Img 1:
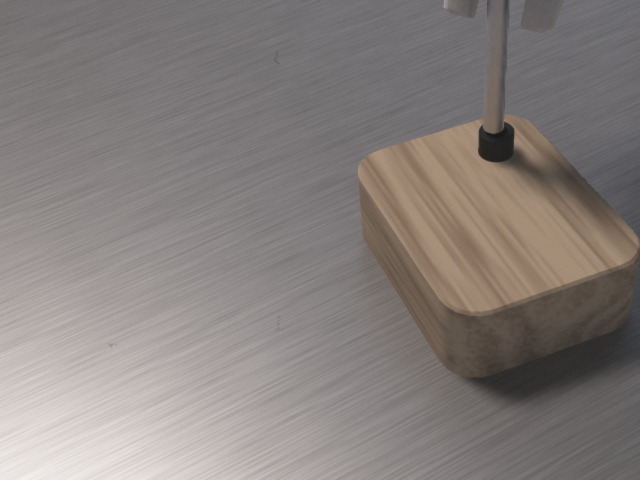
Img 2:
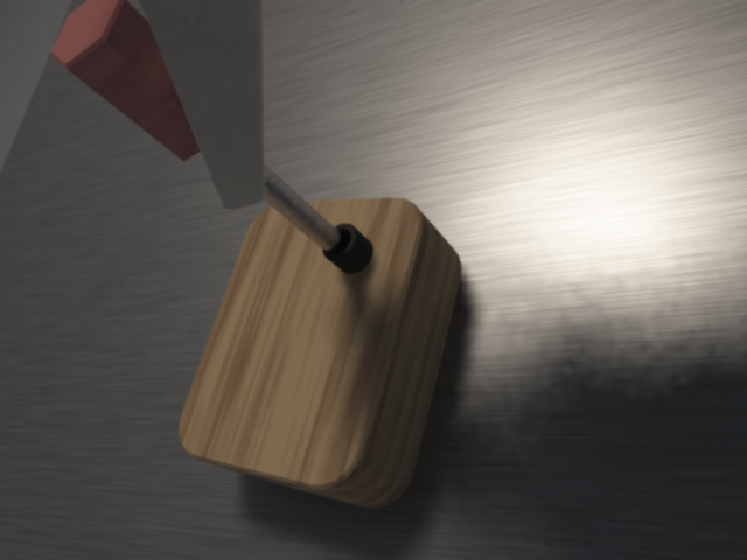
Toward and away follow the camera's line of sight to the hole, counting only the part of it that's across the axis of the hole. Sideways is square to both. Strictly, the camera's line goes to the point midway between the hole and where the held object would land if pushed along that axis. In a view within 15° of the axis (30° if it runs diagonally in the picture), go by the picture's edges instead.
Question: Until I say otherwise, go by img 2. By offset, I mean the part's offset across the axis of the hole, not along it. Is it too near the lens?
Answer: No

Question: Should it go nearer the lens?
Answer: Yes

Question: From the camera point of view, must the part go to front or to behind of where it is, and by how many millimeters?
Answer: To front, 0.8 mm

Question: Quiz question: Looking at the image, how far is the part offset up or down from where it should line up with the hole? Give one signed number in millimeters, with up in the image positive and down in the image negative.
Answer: -1.0 mm

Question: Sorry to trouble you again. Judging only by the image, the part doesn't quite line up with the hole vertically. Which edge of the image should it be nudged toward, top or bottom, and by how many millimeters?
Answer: Top, 1.0 mm
